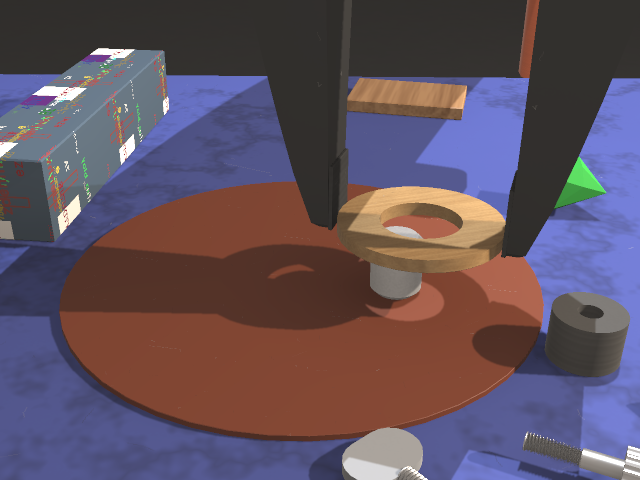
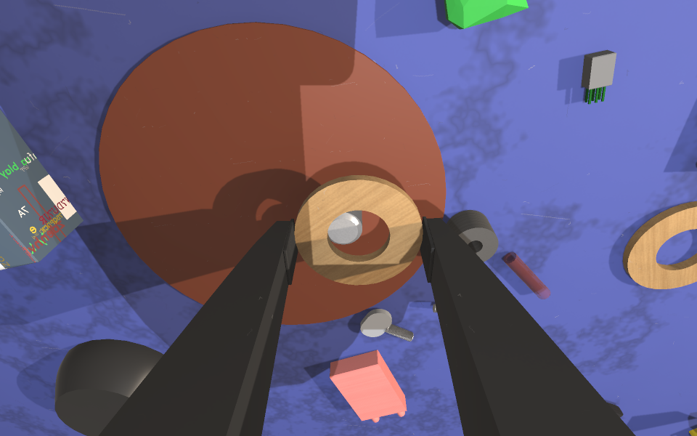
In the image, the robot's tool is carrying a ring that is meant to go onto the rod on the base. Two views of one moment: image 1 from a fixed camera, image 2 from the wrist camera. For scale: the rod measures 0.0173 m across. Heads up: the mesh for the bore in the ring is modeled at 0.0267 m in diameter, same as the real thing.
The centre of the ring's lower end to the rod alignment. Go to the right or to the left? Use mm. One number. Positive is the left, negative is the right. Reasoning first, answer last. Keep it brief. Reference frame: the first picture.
Leading end at (420, 232), rod at (398, 235)
Gap along the axis ≈ 1.6 mm
Pushed straight on, it lands at (419, 236)
Its miss has a component of 21.5 px to the right
Scale that way ≈ 3.09 px/mm
Offset = 21.5 / 3.09 = 7.0 mm
=> 7.0
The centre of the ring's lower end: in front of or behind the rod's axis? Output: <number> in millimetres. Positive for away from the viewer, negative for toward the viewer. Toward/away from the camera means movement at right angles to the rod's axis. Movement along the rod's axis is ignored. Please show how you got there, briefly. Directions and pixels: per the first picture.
The first picture: leading end at (420, 232), rod at (398, 235)
The second picture: leading end at (358, 231), rod at (342, 231)
Let g be the gap along the axis, d the offset away from the first picture's camera, and s the offset to the right in the first picture
s ≈ 7.0 mm
In the first picture it looks 1.4 mm out along the axis: 0.89 g + 0.46 d - 0.01 s = 1.4
In the second picture it looks -0.4 mm out along the axis: 0.58 g - 0.79 d - 0.21 s = -0.4
Solving: g = 1.7 mm, d = -0.1 mm
=> -0.1
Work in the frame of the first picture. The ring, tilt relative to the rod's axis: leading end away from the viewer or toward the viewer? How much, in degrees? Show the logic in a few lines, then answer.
If it were straight, the ring would be seen about 63° from end-on
It's seen about 64° from end-on
Its back end leans 64 - 63 = 1° away from the viewer, so its leading end points toward the viewer
=> Toward, 1°
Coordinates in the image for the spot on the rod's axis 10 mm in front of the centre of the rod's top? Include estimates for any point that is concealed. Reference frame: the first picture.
(400, 207)
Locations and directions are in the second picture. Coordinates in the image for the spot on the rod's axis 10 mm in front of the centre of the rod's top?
(342, 245)
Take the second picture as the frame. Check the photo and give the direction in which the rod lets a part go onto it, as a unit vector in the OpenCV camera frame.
[0.00, -0.54, 0.84]
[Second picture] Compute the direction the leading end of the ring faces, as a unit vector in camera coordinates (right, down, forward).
[0.01, -0.54, 0.84]
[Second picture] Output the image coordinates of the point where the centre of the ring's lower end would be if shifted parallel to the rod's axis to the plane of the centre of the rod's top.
(358, 228)
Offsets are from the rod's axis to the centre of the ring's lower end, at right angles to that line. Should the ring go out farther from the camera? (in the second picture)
Yes
